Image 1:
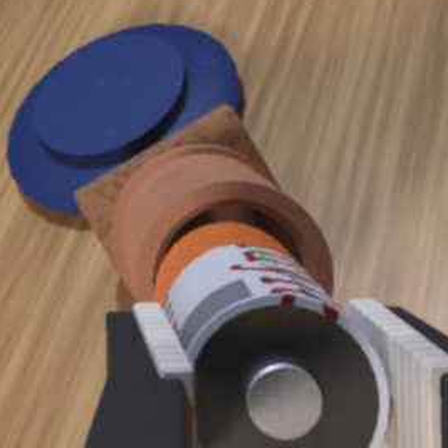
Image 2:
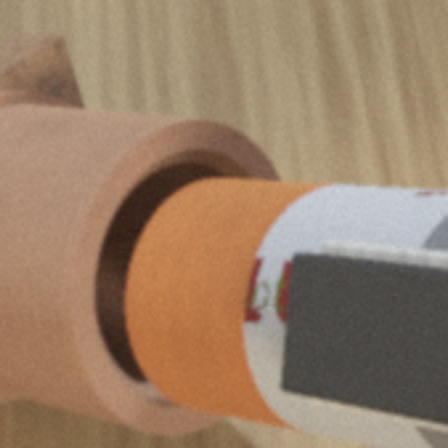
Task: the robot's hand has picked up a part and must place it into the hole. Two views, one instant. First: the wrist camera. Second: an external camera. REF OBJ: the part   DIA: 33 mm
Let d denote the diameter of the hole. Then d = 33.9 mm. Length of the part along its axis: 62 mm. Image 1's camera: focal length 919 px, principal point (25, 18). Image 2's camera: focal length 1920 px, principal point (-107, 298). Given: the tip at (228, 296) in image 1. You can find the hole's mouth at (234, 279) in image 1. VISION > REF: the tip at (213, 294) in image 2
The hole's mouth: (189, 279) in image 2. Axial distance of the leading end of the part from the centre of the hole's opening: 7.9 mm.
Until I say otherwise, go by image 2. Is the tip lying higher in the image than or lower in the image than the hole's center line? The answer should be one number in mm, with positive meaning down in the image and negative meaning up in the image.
1.6

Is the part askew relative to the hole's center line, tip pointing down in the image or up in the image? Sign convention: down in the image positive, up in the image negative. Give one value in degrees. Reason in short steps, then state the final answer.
Tip at (213, 294)
10 mm back along its center line: (263, 301)
If it were straight, that would be at (266, 304)
The difference has a component of 2.8 px up in the image
At about 7.29 px/mm, that's 2.8 / 7.29 = 0.4 mm
Its back end leans asin(0.4 / 10) = 2° that way, so its tip points down in the image
So: 2

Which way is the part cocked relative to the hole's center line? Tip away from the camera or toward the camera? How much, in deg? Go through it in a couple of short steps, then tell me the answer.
If it were straight, the part would be seen about 47° from end-on
It's seen about 43° from end-on
Its back end leans 47 - 43 = 4° toward the camera, so its tip points away from the camera
So: away, 4°

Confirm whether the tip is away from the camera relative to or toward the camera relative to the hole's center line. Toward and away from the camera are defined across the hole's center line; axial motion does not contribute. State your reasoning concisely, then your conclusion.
Image 2: tip at (213, 294), hole at (189, 279)
Image 1: tip at (228, 296), hole at (234, 279)
Let g be the gap along the axis, d the offset away from image 2's camera, and s the offset downward in image 2
s ≈ 1.6 mm
In image 2 it looks 3.7 mm out along the axis: 0.72 g + 0.69 d = 3.7
In image 1 it looks -3.1 mm across the axis (right is positive): 0.75 d - 0.66 s = -3.1
Solving: g = 7.8 mm, d = -2.7 mm
So: toward
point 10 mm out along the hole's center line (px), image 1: (243, 293)
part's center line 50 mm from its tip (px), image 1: (270, 374)
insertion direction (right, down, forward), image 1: [0.01, -0.01, 1.00]
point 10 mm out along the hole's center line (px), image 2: (239, 288)
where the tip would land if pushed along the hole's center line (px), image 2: (174, 287)
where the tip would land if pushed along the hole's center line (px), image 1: (221, 285)
